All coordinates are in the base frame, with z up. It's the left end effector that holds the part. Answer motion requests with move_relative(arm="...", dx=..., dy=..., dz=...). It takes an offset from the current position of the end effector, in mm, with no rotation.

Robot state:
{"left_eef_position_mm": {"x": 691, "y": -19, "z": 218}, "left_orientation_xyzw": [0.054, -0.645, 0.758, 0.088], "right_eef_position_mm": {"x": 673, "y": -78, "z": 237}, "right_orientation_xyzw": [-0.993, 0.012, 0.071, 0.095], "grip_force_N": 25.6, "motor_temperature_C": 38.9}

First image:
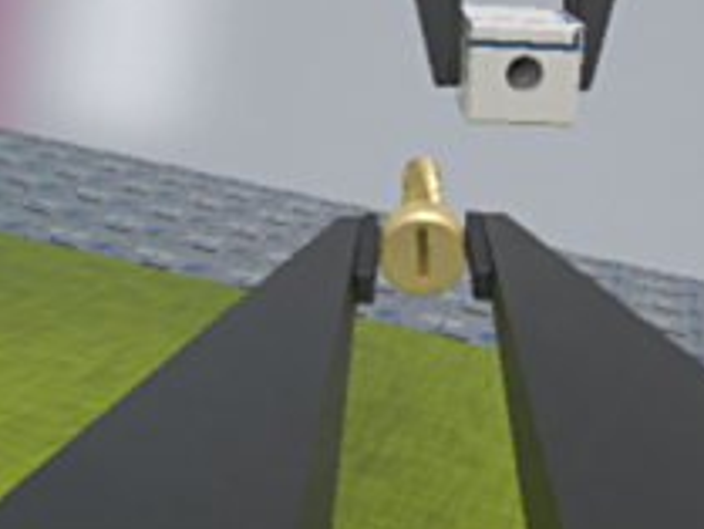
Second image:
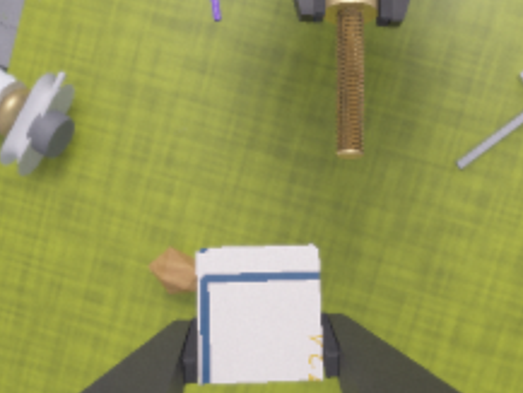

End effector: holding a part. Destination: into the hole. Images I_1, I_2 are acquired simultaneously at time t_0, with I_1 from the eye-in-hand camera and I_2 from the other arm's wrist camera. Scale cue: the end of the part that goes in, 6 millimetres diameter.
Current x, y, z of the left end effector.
{"x": 691, "y": -19, "z": 218}
